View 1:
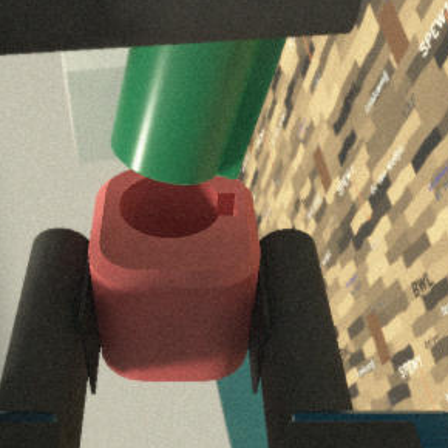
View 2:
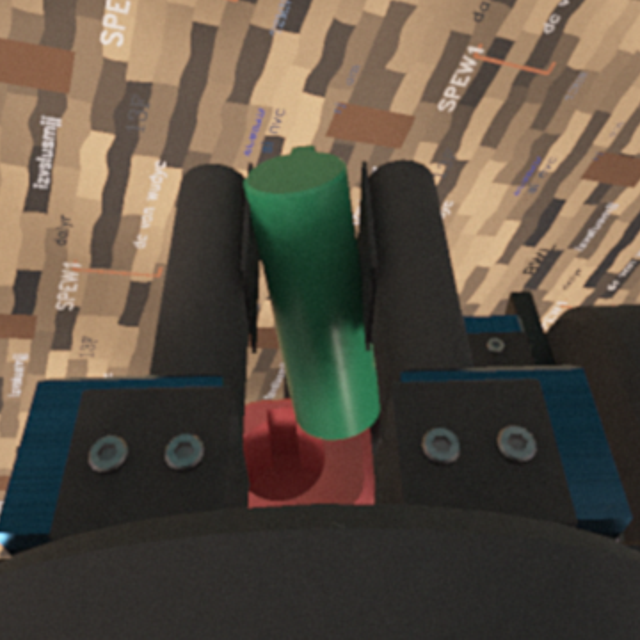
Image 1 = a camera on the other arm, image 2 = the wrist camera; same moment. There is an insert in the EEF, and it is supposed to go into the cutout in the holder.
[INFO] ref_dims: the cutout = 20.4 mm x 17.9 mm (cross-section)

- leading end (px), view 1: (164, 156)
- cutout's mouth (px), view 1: (170, 204)
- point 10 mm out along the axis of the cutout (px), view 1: (170, 155)
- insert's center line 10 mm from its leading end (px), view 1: (182, 88)
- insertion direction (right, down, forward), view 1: [-0.01, 0.70, 0.72]
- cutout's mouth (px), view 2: (280, 458)
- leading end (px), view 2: (337, 409)
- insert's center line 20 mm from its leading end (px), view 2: (321, 321)
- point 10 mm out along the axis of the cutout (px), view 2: (276, 431)
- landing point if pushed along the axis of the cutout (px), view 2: (339, 458)
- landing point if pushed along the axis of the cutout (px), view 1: (166, 249)

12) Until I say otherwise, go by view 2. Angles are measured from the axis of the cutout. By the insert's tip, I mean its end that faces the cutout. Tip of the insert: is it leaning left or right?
Right.

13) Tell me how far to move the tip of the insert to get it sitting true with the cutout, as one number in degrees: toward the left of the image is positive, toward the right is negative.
5°

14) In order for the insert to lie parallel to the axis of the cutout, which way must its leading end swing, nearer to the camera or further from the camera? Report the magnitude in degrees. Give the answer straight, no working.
14° further

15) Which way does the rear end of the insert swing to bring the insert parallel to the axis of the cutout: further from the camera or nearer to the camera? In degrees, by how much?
14° nearer

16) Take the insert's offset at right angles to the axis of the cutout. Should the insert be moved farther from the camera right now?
Yes

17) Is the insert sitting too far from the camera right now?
No

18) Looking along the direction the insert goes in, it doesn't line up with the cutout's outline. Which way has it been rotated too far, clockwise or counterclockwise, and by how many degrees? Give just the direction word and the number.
clockwise 6

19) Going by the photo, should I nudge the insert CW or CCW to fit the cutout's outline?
Nudge it 6° CCW.

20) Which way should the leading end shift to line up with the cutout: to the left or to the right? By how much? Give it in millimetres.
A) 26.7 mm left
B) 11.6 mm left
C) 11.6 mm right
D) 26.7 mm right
B

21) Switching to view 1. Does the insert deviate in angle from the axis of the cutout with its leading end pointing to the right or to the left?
left
